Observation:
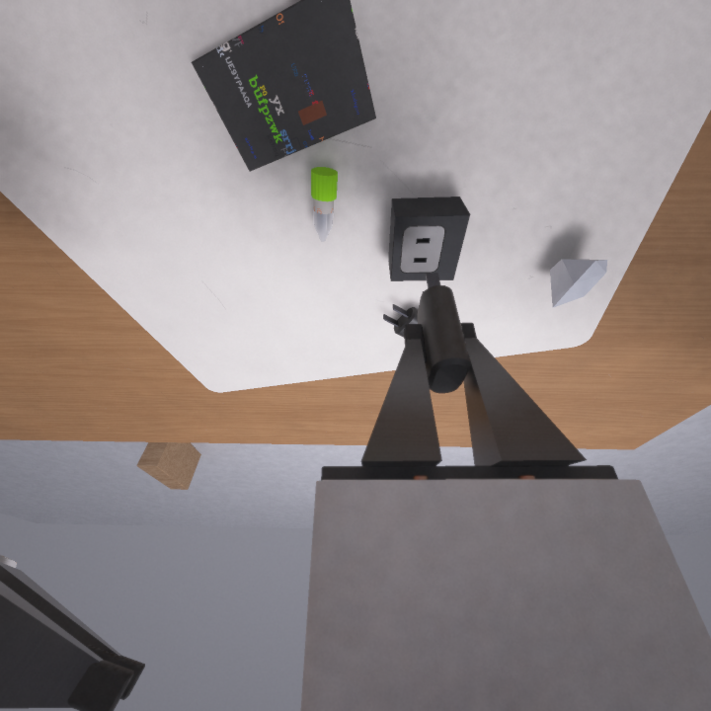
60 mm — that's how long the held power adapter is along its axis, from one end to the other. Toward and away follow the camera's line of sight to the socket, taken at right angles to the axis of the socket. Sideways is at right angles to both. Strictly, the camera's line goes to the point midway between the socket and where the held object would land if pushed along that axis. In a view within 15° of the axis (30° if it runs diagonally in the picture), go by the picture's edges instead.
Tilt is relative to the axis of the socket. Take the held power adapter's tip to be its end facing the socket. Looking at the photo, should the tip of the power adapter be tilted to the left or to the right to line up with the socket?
To the left.
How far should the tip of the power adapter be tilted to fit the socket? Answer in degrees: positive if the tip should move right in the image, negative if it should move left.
-3°
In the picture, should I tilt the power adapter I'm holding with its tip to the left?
Yes
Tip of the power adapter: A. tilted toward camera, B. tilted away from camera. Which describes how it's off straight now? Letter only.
A
